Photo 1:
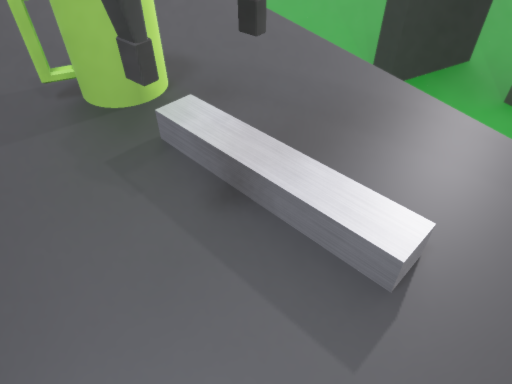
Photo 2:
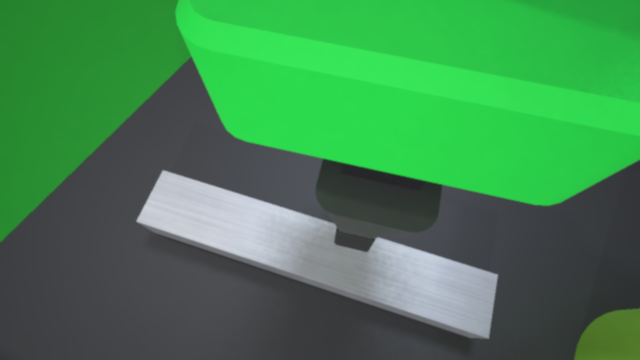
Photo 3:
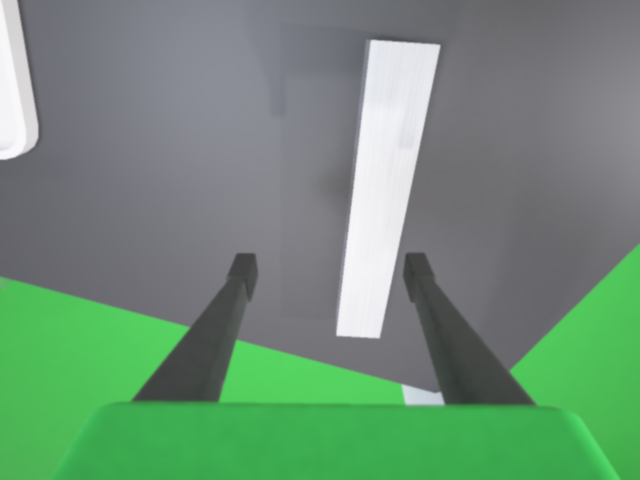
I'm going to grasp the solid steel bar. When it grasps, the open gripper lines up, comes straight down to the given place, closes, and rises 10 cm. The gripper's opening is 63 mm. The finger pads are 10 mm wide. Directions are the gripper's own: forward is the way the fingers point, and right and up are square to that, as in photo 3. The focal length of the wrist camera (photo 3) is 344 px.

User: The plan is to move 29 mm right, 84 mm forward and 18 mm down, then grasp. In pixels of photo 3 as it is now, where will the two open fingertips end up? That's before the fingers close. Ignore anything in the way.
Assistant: (326, 214) and (421, 213)

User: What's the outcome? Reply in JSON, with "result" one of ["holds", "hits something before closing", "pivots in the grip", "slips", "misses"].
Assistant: {"result": "holds"}

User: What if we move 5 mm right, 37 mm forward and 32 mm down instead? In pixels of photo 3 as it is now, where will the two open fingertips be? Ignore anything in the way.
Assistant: (283, 272) and (394, 272)

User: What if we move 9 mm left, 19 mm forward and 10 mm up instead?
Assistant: (244, 224) and (379, 223)
